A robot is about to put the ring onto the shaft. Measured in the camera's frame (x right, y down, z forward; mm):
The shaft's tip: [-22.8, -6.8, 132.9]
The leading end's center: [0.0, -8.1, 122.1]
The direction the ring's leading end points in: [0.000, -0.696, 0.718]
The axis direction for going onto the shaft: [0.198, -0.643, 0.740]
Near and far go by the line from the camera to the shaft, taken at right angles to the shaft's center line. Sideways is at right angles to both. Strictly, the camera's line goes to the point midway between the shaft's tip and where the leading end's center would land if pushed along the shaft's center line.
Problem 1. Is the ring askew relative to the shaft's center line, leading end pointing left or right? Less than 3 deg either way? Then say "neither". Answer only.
Left

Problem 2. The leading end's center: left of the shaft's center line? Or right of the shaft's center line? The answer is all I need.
Right

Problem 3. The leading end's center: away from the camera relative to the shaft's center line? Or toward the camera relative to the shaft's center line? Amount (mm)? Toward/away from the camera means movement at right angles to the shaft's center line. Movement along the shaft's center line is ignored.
Toward, 16.4 mm
